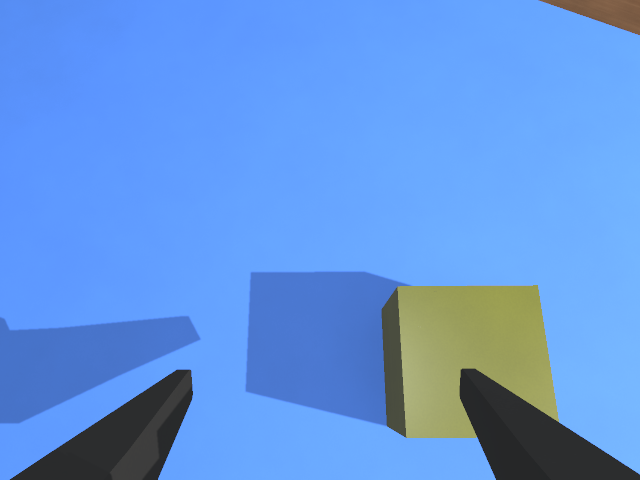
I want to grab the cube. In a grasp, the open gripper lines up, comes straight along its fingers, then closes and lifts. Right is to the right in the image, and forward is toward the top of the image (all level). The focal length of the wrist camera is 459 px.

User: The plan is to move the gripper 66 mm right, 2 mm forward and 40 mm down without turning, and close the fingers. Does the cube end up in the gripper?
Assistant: Yes

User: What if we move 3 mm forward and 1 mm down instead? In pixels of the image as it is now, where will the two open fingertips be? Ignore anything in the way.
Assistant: (193, 374) and (458, 374)
